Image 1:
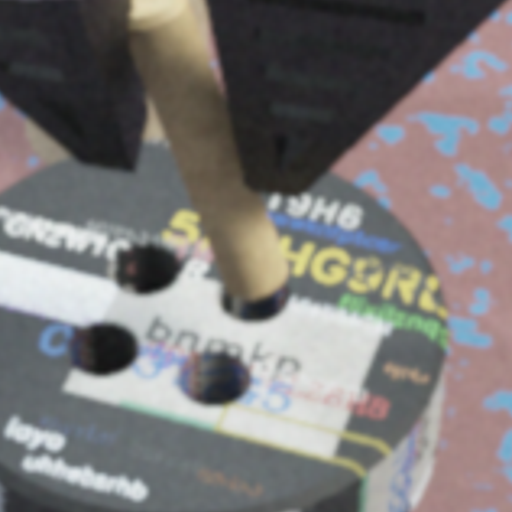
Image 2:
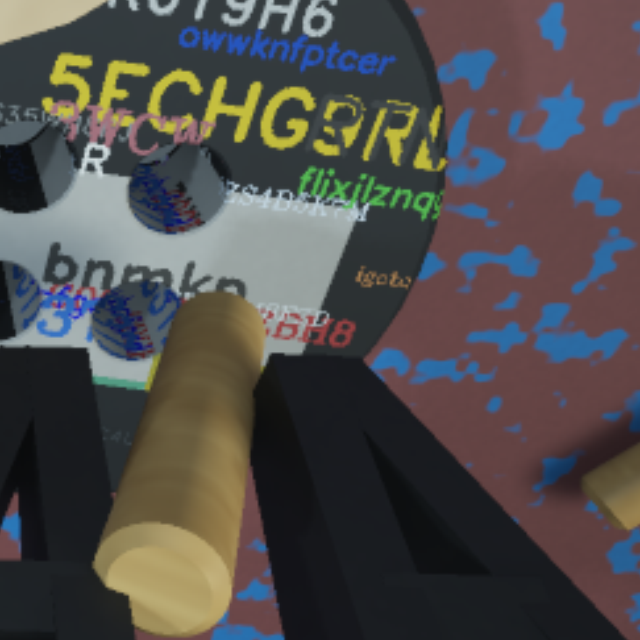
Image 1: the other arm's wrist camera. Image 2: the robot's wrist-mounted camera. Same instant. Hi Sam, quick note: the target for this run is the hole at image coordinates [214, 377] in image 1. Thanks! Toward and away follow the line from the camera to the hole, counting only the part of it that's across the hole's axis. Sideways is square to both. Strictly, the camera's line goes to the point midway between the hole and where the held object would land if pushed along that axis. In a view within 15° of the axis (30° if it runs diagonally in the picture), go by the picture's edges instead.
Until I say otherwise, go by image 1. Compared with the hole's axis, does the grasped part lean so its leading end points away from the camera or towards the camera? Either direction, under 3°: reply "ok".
Towards
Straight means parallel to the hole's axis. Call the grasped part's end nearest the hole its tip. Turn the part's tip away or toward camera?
away
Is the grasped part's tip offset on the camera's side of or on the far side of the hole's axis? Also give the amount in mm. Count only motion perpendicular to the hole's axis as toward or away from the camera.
4 mm to the far side
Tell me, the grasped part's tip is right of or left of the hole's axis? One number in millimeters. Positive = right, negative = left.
4
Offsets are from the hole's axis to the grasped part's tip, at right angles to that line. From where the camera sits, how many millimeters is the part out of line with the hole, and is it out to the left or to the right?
4 mm, to the right
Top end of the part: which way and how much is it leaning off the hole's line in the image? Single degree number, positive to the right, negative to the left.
-18.3°
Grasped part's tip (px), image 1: [259, 284]
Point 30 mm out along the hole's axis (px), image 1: [213, 117]
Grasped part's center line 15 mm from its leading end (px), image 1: [203, 141]
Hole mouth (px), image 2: [137, 322]
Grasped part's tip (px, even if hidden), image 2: [218, 328]
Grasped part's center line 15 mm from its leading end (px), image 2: [193, 439]
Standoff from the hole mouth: 8 mm
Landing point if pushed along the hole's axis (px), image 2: [189, 269]
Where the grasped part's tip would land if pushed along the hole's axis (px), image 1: [258, 346]
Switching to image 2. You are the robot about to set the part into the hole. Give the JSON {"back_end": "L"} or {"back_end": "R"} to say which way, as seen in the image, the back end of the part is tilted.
{"back_end": "L"}
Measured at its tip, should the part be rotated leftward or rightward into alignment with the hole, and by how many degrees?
Leftward, 14.8°
